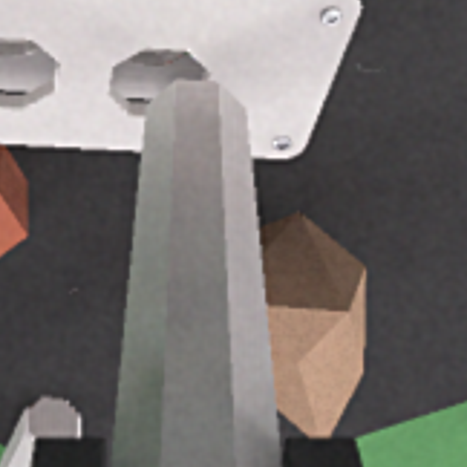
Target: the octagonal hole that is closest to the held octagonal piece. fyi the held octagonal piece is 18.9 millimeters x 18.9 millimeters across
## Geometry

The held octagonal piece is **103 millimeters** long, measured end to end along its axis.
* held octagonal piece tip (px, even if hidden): (195, 122)
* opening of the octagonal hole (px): (158, 84)
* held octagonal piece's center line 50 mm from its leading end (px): (195, 279)
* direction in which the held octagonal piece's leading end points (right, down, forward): [0.06, -0.35, 0.93]
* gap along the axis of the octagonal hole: 10.4 mm
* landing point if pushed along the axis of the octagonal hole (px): (189, 83)
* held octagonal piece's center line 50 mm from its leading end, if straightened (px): (230, 365)

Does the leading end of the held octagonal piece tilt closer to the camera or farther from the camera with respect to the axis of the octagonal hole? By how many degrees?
farther, 22°

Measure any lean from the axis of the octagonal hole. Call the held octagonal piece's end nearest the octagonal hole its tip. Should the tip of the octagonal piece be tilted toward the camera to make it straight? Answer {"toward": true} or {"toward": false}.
{"toward": true}

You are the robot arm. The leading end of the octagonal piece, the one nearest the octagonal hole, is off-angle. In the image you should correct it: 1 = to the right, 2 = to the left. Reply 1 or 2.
2

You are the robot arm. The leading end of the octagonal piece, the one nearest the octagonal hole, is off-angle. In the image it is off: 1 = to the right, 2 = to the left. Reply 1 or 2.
1
